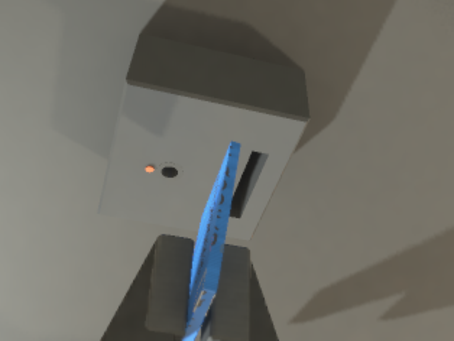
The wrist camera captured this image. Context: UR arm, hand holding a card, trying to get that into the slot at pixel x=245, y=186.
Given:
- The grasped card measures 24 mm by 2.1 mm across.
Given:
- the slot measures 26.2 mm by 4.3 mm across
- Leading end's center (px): [220, 180]
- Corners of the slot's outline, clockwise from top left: [252, 150], [269, 154], [240, 218], [224, 215]
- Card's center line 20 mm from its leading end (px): [204, 265]
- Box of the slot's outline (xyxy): [224, 150, 269, 218]
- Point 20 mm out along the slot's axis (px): [244, 262]
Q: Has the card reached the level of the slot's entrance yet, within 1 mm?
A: No
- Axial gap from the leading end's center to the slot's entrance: 12 mm
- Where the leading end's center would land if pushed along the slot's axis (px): [223, 136]
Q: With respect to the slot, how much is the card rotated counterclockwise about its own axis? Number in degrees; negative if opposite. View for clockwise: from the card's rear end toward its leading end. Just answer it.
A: -1
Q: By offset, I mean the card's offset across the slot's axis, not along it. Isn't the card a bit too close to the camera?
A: Yes
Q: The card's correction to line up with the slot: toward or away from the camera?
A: Away
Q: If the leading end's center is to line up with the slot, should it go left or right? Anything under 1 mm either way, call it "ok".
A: Right
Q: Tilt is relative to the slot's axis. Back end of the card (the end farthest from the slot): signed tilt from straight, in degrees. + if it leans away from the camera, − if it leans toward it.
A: -5°
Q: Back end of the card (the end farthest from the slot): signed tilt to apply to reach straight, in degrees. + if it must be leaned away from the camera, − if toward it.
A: 5°
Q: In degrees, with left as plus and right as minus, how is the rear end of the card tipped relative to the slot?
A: +6°
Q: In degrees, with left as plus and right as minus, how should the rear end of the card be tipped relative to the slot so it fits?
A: -6°
